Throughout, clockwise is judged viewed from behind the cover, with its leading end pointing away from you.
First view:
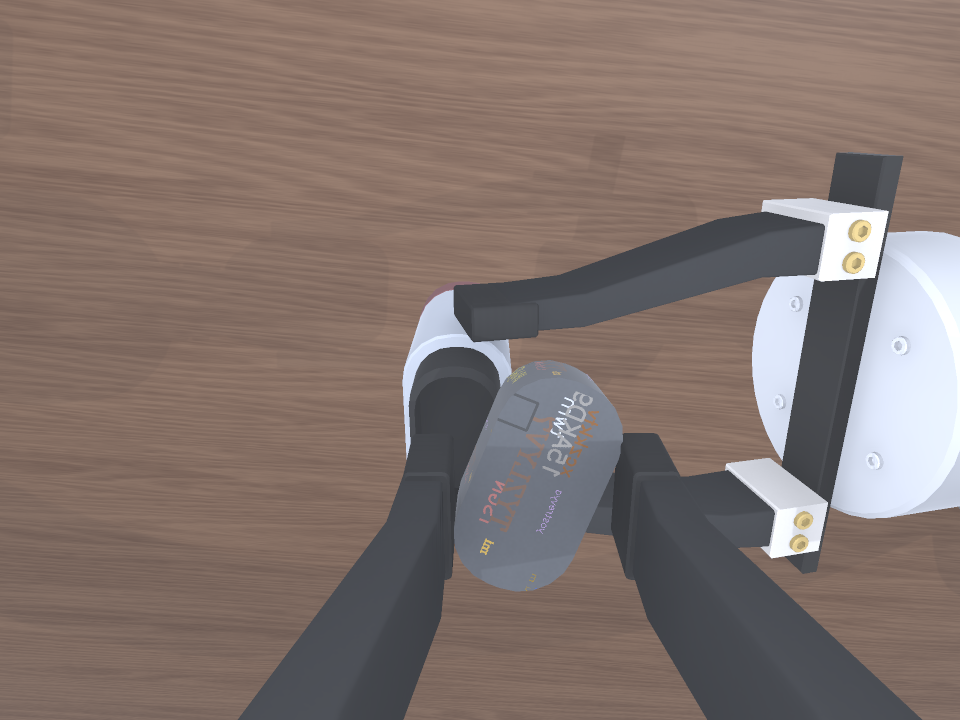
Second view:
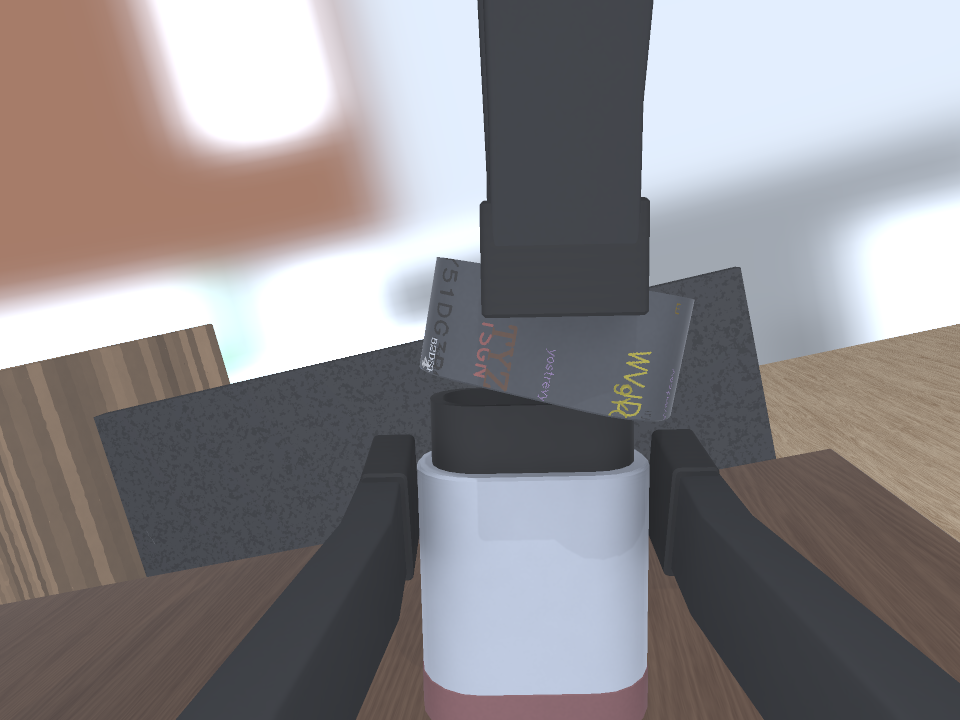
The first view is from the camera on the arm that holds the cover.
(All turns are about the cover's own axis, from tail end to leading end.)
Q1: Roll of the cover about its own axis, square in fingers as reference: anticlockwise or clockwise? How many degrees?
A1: clockwise, 22°
